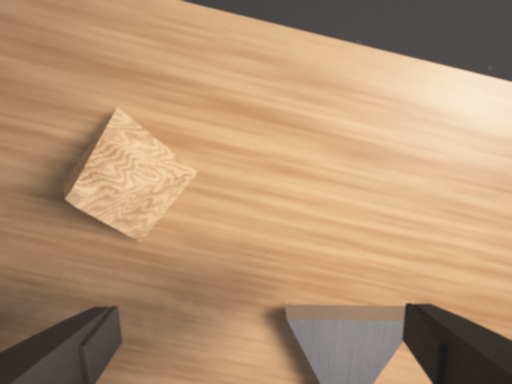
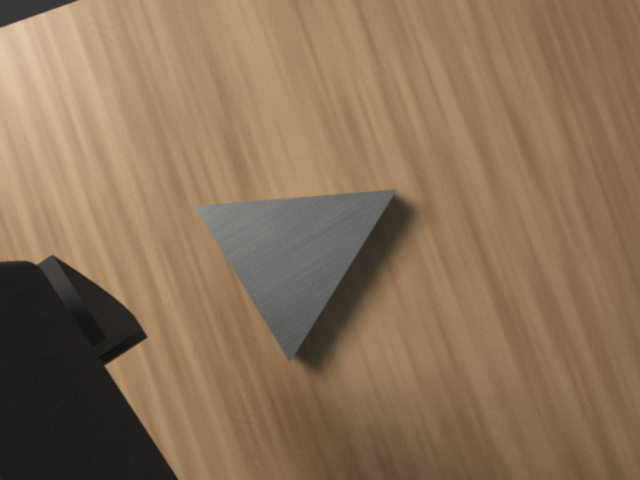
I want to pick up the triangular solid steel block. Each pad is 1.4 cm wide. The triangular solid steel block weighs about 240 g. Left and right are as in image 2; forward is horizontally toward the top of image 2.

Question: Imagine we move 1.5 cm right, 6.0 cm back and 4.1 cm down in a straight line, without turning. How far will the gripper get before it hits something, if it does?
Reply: All the way
